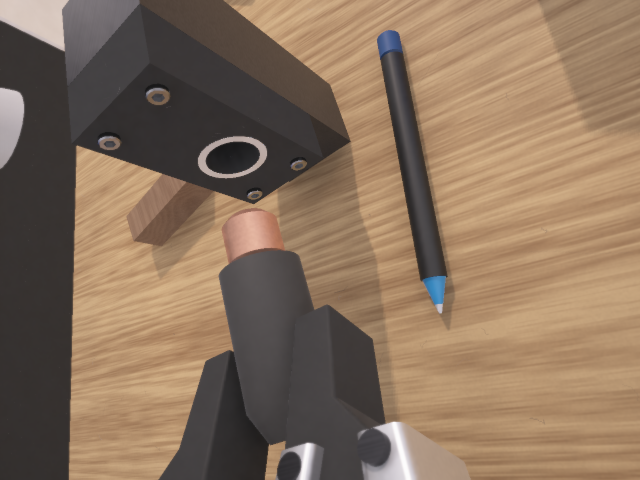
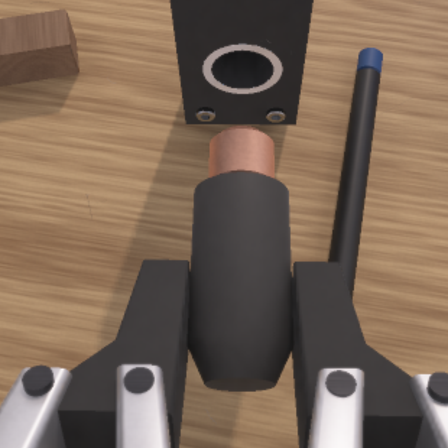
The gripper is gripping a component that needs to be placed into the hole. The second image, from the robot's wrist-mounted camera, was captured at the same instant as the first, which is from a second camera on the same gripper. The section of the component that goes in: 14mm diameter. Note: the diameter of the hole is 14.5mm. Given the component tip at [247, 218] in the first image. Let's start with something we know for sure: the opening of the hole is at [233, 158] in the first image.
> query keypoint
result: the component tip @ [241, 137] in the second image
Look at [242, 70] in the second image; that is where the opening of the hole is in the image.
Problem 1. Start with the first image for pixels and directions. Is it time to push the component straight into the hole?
Yes. It's lined up and straight, so guide it straight in.
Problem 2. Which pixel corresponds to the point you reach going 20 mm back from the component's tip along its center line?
[265, 291]
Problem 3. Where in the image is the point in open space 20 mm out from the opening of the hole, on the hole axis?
[248, 223]
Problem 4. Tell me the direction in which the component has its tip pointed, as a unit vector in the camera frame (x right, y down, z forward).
[-0.27, -0.89, 0.38]
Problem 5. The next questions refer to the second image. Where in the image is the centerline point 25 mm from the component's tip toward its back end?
[241, 244]
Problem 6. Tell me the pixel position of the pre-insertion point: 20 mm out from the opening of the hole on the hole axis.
[241, 144]
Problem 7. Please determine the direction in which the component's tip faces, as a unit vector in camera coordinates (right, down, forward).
[0.01, -0.88, 0.48]
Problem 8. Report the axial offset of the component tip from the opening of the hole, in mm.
18.3
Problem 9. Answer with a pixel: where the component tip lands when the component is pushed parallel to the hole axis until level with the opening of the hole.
[242, 70]
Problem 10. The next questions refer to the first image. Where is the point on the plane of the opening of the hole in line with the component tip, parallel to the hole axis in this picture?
[233, 158]
